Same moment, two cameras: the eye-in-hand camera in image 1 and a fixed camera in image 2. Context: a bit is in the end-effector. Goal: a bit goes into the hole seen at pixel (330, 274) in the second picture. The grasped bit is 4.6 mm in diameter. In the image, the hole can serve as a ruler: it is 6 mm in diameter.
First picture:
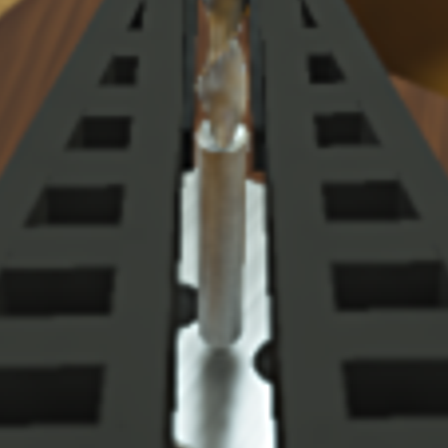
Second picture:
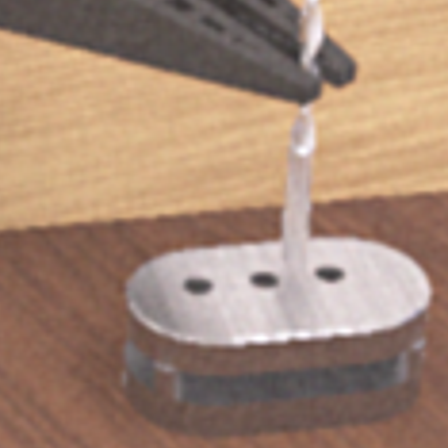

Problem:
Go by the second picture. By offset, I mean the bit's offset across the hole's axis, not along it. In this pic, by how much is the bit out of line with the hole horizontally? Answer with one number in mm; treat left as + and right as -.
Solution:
+7.0 mm
